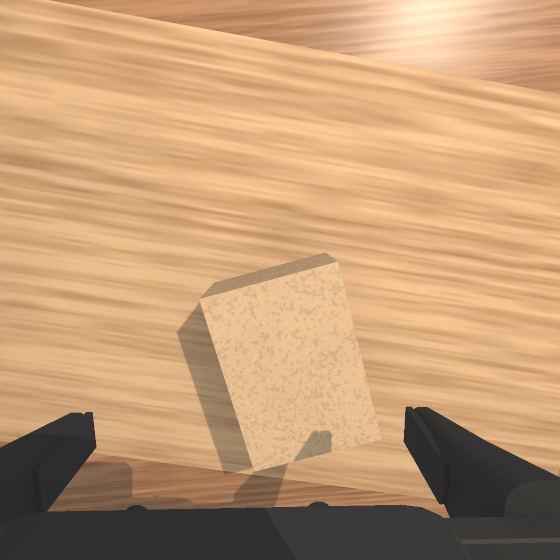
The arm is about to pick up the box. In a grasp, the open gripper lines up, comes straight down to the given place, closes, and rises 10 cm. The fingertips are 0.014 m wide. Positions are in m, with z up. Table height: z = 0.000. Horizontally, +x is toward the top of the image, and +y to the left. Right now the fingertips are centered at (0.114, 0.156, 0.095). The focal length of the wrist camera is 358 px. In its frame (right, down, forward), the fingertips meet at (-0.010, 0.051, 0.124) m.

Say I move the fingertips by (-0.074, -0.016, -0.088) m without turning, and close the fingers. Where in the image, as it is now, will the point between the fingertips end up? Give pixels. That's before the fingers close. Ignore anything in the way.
(287, 453)

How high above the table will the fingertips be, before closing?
0.007 m

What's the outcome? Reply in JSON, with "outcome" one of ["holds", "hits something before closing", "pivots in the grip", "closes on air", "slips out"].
{"outcome": "closes on air"}
